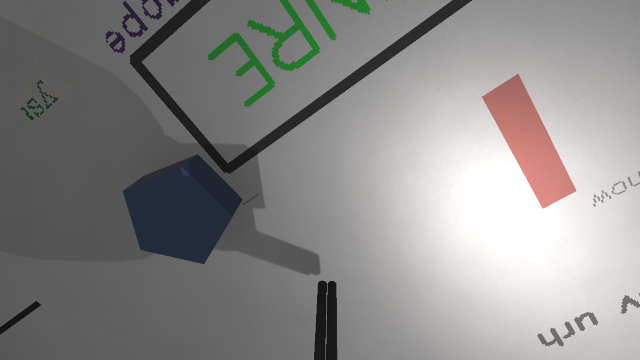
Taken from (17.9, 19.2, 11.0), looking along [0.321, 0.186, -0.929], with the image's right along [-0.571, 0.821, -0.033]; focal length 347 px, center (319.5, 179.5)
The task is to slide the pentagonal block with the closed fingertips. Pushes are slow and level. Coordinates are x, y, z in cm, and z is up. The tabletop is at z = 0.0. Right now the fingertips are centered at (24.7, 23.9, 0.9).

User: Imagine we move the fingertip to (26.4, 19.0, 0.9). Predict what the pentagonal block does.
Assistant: It slides, and turns clockwise by about 30° (seen from above).

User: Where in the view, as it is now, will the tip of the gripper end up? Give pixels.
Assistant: (184, 252)

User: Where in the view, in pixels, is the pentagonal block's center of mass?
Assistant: (184, 210)
